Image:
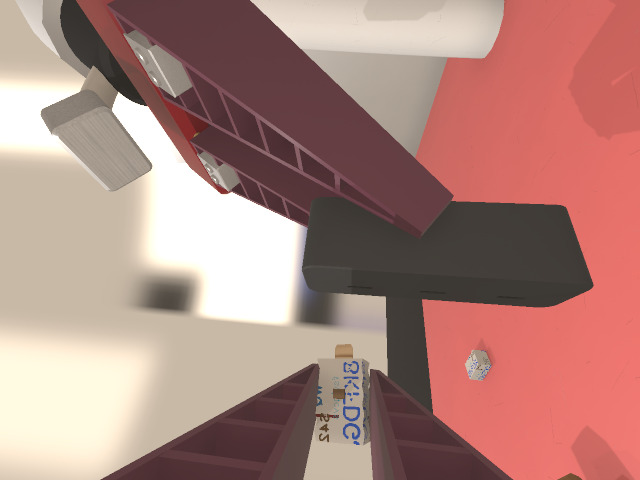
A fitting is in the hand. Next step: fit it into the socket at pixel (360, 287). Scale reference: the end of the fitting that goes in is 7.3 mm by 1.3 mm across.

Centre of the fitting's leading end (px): (344, 344)
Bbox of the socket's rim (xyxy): [348, 285, 372, 289]
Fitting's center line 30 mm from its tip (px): (343, 432)
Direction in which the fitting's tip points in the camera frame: [0.04, -0.88, 0.48]
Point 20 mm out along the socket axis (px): (357, 356)
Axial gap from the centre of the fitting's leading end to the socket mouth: 11.3 mm
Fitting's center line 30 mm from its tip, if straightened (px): (338, 432)
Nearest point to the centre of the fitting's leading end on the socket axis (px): (358, 324)
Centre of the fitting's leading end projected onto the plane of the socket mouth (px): (345, 316)
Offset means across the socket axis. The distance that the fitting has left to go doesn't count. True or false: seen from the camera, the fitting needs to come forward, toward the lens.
True
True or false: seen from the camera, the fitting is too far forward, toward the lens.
False
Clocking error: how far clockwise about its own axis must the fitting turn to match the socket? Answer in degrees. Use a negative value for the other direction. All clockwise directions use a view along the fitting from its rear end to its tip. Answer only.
+14
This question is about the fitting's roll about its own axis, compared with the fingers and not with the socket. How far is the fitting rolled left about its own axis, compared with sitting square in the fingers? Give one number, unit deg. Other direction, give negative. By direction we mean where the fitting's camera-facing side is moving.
+14
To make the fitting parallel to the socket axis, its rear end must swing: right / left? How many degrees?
Left, 3°
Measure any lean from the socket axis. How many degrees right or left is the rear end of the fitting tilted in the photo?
3° right.
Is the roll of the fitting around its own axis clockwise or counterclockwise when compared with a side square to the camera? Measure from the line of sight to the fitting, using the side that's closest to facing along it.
Counterclockwise
